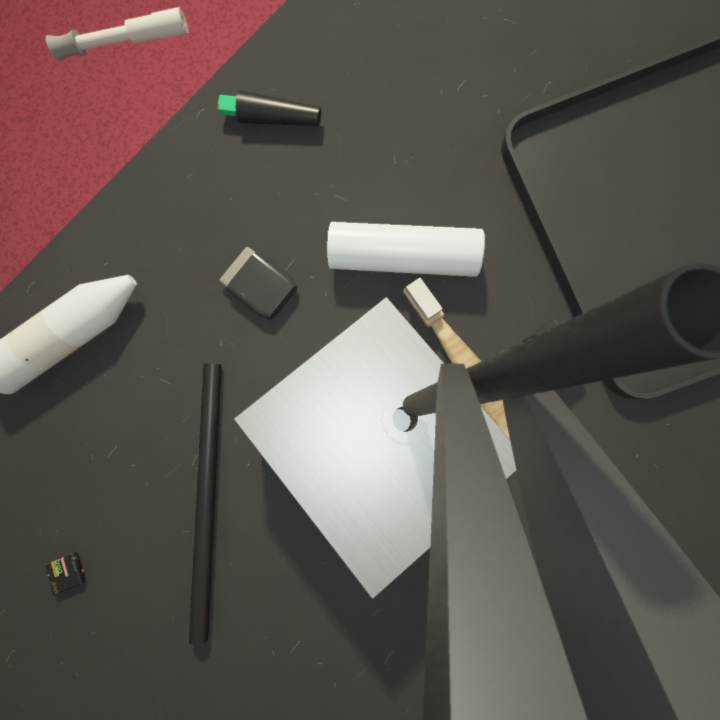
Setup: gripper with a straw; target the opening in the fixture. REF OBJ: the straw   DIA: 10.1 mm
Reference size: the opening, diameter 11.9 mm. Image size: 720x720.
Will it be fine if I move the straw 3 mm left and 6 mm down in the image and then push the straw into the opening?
No. Tilt the straw's rear end 4° left, pivoting on its tip. Then make that move, and guide it straight in.

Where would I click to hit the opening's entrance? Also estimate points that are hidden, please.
(405,418)

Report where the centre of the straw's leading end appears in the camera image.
(413,405)

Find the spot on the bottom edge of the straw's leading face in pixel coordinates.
(413,417)

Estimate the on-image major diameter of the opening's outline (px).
26 px

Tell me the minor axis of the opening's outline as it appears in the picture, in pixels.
25 px

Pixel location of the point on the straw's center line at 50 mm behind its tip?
(443,395)

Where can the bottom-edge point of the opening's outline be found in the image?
(405,431)

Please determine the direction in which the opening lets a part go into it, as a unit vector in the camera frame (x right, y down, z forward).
[0.00, 0.17, 0.99]

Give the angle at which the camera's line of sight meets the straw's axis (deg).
12°

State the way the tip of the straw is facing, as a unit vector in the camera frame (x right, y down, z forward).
[-0.08, 0.17, 0.98]

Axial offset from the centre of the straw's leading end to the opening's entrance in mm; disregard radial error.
Hard to tell when looking along the axis: about 4 to 26 mm. A side view would settle it.

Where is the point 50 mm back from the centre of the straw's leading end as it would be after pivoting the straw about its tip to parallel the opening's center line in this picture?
(432,395)

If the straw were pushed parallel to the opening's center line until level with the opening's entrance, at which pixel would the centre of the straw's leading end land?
(411,406)

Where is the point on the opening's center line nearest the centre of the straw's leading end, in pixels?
(407,418)

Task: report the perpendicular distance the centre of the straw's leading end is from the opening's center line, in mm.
6 mm
